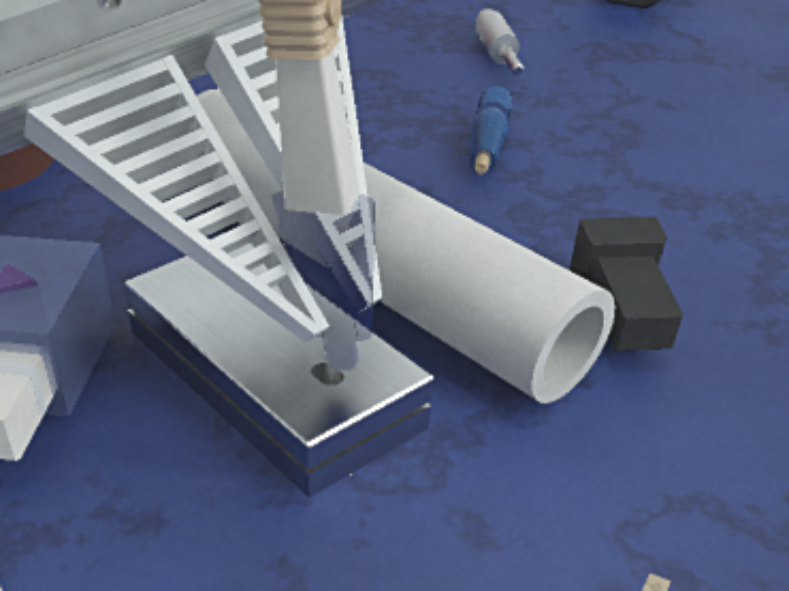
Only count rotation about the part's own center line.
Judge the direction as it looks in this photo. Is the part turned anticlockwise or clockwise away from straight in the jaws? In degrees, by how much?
Anticlockwise, 31°
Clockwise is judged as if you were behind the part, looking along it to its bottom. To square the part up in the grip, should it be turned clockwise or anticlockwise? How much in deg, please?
Clockwise, 31°
